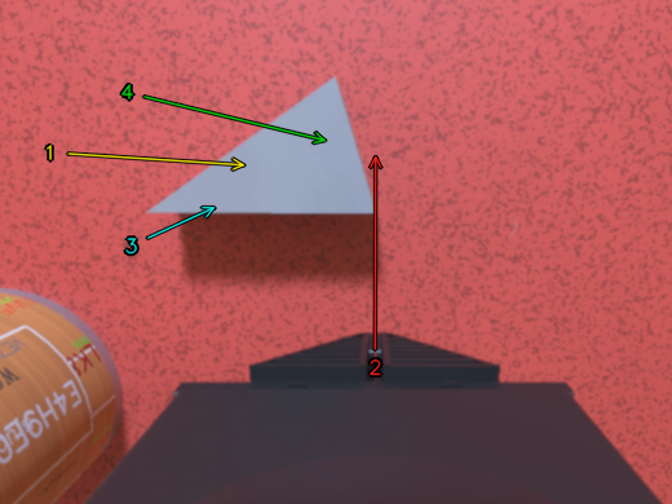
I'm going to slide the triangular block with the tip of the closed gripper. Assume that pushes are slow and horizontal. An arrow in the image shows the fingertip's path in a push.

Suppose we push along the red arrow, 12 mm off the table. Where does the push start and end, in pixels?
From (375, 349) to (375, 157)

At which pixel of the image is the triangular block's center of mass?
(291, 168)

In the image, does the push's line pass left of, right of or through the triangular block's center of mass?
Right of it

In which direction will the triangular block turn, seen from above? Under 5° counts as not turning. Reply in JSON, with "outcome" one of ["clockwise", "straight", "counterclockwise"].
{"outcome": "counterclockwise"}
